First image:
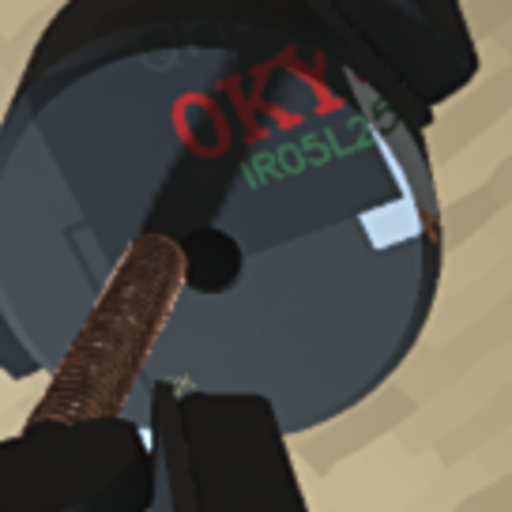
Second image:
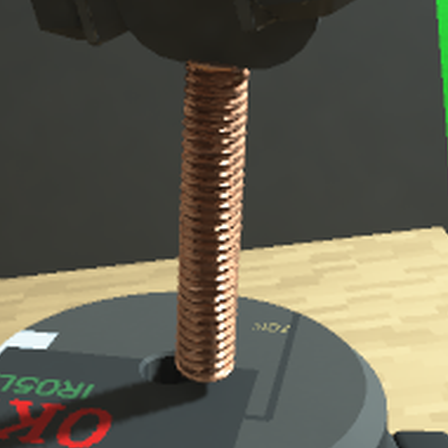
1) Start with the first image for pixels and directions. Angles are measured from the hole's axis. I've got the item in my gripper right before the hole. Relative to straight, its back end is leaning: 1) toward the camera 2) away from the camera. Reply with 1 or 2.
1
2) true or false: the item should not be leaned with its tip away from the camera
true
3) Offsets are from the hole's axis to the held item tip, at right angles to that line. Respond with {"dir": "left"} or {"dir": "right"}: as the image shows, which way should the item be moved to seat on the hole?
{"dir": "right"}
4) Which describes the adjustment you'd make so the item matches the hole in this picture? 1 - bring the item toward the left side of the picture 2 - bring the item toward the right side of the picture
2
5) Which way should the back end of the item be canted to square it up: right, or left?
It should be canted right.
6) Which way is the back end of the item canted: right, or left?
It's canted left.
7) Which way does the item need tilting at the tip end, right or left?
Left
